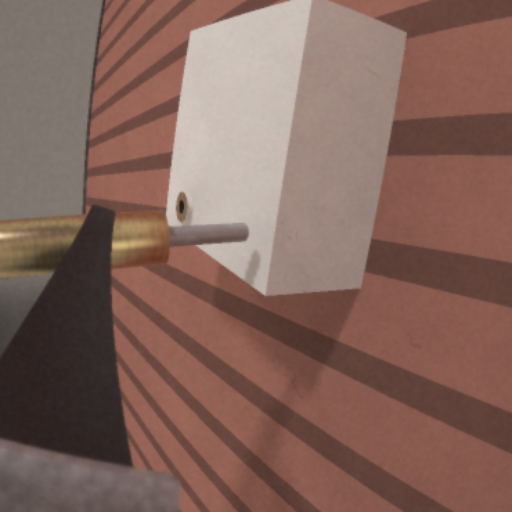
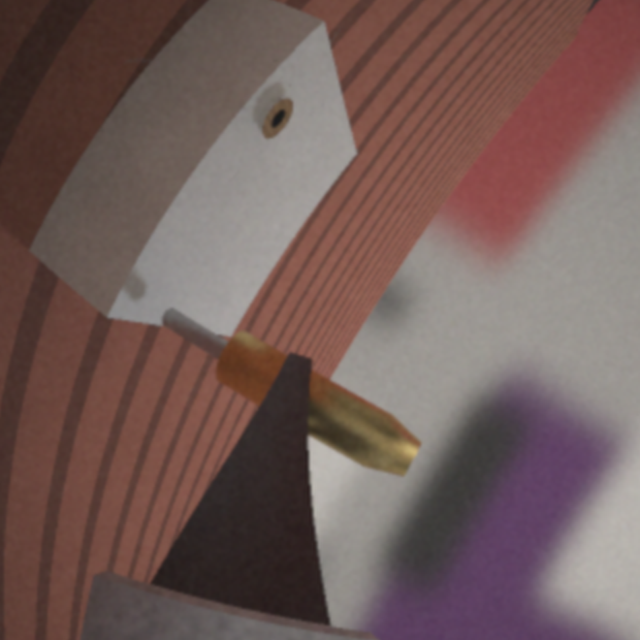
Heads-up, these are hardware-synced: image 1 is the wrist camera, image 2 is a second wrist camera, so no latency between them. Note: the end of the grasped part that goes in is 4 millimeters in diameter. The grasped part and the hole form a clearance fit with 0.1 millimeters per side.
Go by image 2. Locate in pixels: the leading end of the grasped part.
(166, 315)
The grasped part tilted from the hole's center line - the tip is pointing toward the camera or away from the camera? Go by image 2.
away
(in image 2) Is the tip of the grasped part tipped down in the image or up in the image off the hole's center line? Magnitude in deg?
4° down
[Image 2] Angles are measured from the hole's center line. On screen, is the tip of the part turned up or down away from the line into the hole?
down
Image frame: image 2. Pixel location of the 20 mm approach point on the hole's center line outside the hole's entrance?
(357, 163)
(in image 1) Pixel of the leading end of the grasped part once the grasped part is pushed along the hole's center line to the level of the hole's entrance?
(255, 232)
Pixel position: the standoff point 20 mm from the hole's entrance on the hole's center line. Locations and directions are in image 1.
(115, 205)
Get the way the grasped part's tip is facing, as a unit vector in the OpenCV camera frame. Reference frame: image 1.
[0.87, -0.08, 0.49]
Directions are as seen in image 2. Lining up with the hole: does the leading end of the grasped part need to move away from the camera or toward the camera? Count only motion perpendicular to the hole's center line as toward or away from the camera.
toward
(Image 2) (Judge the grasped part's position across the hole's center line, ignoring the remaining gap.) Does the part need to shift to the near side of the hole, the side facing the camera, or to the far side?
near
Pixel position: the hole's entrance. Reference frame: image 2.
(278, 118)
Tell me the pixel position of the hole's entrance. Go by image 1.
(181, 206)
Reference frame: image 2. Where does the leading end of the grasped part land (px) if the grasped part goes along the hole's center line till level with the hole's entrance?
(159, 310)
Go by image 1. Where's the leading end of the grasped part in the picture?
(246, 231)
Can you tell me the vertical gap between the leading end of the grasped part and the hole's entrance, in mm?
2
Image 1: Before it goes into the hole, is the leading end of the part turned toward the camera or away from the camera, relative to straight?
toward
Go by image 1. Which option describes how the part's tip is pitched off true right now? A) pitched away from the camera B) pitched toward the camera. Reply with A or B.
B
